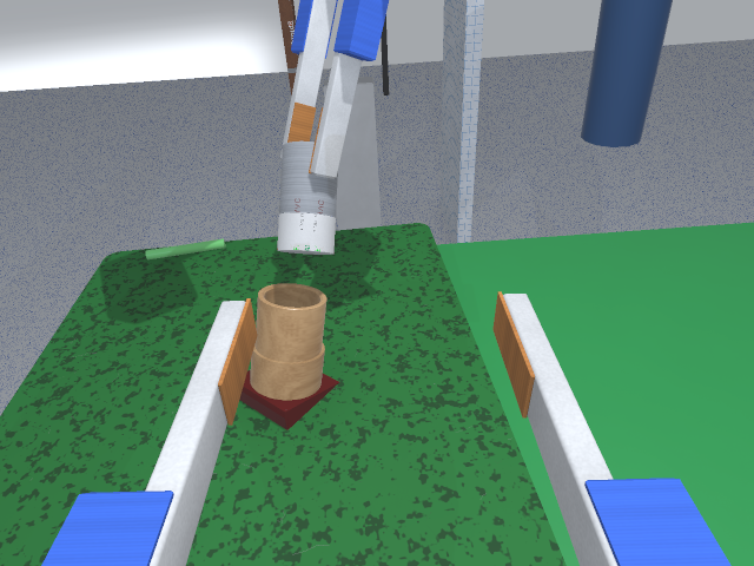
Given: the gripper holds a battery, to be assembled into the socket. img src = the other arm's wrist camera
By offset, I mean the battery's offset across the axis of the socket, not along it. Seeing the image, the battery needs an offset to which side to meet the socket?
The left

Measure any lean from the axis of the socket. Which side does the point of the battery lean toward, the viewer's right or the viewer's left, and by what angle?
The viewer's right, 2°

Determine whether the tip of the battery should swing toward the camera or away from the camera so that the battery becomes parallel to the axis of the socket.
away

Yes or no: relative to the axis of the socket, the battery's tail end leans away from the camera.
yes

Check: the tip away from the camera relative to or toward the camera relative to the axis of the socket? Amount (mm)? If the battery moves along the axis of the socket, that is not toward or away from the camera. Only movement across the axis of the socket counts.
away, 2.4 mm
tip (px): [305, 252]
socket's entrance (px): [292, 295]
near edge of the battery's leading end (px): [305, 251]
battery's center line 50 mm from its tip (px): [310, 167]
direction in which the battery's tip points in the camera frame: [-0.05, 1.00, 0.01]
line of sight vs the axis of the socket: 68°
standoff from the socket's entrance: 26.6 mm
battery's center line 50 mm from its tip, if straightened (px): [313, 166]
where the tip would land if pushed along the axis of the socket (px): [302, 294]
